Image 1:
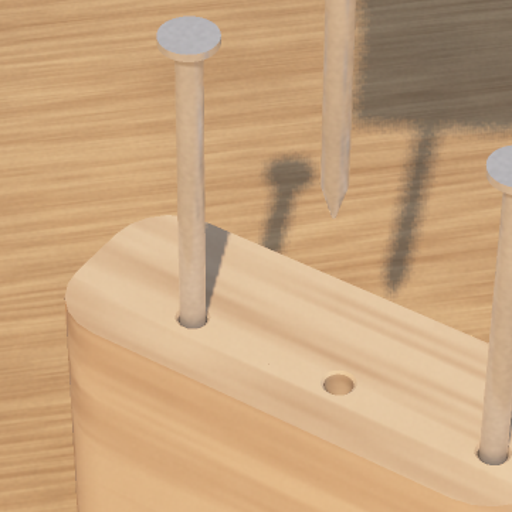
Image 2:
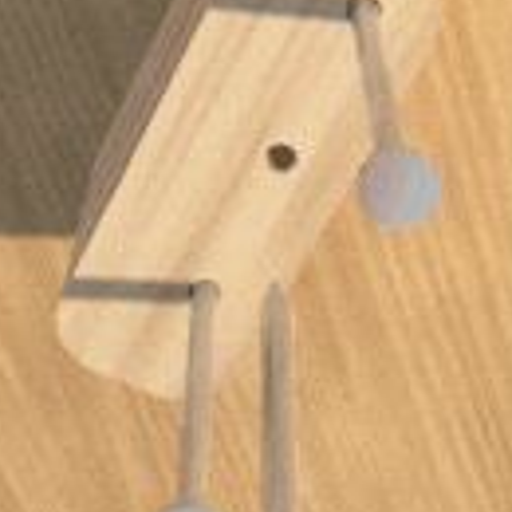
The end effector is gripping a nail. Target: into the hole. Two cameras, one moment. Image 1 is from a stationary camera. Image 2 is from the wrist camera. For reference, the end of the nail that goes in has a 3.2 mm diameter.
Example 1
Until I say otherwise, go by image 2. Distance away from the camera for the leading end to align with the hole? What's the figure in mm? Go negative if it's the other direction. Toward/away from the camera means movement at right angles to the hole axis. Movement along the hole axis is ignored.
-1.3
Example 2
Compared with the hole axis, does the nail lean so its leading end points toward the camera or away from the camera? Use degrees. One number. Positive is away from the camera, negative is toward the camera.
-0.1
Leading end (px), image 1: (333, 217)
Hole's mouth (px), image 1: (338, 382)
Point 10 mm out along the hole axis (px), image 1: (341, 319)
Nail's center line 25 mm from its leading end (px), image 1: (339, 35)
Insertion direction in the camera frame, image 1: [0.01, 0.74, 0.67]
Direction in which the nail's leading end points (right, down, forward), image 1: [0.01, 0.74, 0.67]
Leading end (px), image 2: (274, 282)
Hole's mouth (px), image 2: (280, 159)
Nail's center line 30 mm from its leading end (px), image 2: (280, 483)
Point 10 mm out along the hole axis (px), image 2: (281, 200)
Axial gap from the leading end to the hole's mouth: 24.6 mm
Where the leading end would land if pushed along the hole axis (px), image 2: (273, 169)
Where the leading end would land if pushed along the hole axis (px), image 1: (328, 376)
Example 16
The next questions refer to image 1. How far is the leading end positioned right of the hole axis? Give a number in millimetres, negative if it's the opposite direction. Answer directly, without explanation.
-1.2
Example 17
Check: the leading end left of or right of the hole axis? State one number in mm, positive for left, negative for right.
+1.2
